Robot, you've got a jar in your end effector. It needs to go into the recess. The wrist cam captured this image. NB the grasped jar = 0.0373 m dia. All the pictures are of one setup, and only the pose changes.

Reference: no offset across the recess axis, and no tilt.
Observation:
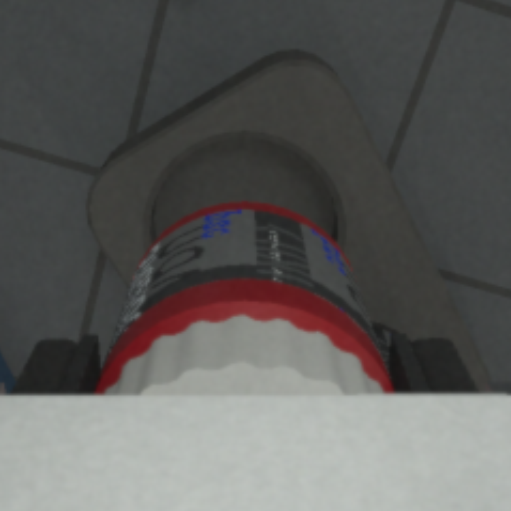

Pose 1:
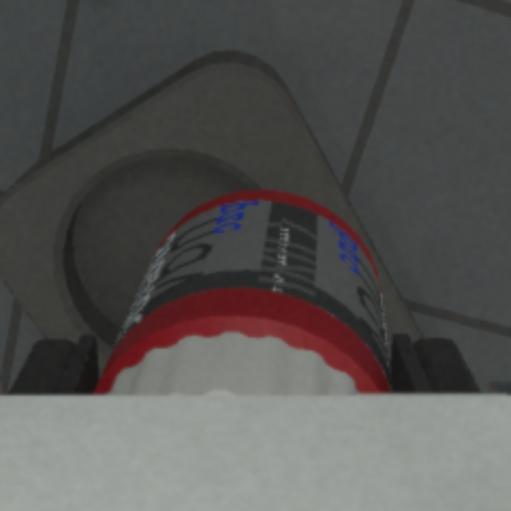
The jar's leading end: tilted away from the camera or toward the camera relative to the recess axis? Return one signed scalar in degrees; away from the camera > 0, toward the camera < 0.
-5
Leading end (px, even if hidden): [263, 298]
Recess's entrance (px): [173, 270]
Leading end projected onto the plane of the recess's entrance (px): [261, 271]
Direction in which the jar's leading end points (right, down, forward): [0.09, -0.52, 0.85]

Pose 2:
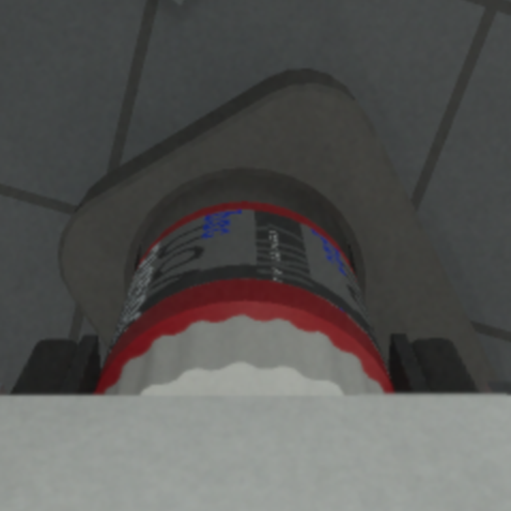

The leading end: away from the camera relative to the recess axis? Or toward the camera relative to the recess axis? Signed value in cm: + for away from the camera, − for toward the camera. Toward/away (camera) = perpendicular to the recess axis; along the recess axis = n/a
-0.02

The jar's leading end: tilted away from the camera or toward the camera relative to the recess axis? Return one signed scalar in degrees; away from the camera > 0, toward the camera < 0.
0
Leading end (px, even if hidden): [244, 312]
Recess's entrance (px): [244, 289]
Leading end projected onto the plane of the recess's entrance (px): [244, 288]
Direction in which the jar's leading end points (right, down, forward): [0.01, -0.45, 0.89]
